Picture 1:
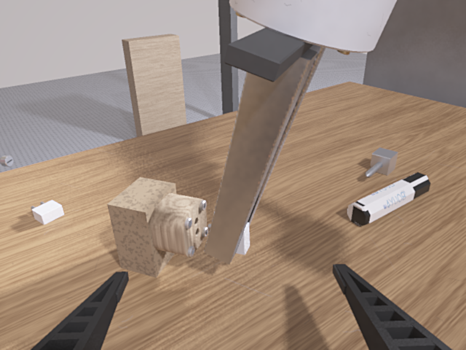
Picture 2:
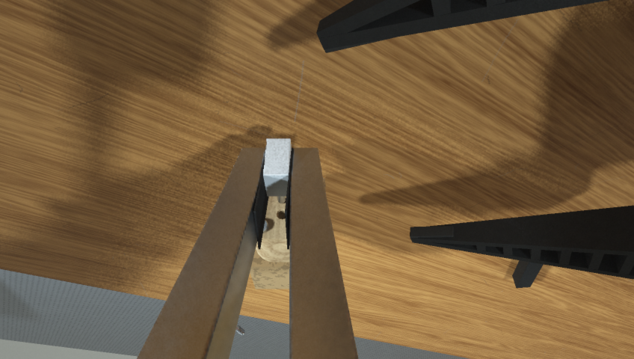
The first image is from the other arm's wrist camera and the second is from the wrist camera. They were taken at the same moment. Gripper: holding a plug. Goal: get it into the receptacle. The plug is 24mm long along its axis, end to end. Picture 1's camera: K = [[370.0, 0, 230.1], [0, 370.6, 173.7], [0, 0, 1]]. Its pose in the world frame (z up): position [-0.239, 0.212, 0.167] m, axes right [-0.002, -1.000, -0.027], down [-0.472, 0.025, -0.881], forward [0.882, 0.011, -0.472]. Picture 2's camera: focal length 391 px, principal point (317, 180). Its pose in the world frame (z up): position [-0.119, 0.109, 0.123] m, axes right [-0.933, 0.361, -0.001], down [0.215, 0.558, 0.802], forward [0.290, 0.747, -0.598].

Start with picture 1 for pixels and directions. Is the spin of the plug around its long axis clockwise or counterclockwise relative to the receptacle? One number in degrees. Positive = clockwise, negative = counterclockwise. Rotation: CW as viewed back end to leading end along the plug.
-0.1
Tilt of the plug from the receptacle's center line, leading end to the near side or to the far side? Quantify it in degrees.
far side, 1.4 degrees
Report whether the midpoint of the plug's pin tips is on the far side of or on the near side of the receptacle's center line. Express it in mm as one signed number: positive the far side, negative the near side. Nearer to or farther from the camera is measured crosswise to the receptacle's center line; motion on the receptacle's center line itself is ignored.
1.0
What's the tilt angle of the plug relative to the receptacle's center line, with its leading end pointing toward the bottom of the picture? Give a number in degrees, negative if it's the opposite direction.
1.5
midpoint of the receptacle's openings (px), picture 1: (196, 226)
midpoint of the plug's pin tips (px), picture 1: (209, 231)
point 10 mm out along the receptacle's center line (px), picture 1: (211, 230)
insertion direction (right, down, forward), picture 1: [-0.93, -0.15, 0.33]
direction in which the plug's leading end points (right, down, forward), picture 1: [-0.93, -0.12, 0.35]
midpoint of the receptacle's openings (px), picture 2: (283, 206)
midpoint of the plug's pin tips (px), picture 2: (282, 192)
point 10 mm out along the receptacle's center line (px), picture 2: (281, 192)
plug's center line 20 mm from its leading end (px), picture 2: (278, 162)
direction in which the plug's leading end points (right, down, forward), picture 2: [0.00, 0.57, 0.82]
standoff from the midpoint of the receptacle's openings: 8.4 mm
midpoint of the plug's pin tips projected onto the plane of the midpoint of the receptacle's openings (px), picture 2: (283, 203)
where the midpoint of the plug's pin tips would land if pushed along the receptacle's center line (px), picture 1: (197, 229)
